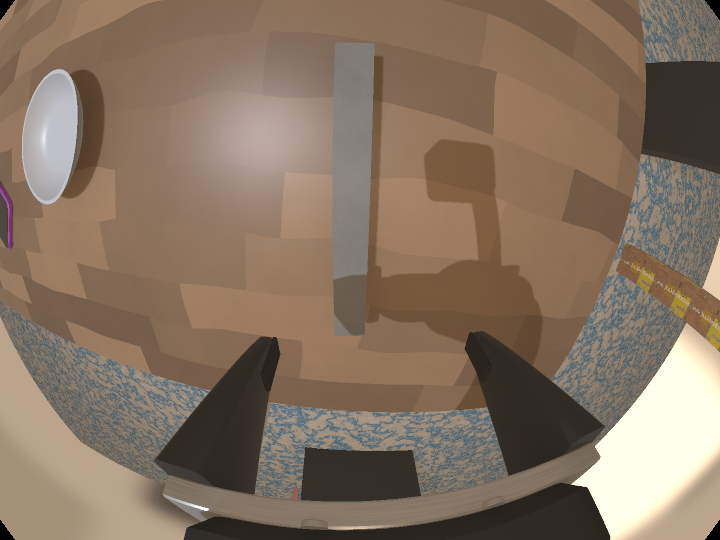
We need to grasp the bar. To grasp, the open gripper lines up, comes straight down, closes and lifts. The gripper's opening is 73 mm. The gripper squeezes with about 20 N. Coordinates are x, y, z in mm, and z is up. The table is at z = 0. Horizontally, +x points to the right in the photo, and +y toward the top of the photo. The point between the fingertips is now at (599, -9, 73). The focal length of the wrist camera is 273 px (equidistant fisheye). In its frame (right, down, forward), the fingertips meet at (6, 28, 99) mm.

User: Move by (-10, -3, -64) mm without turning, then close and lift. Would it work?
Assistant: Yes.

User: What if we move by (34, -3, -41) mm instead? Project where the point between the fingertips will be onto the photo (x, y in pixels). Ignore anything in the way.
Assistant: (433, 295)

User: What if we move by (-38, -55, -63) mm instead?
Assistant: (309, 347)
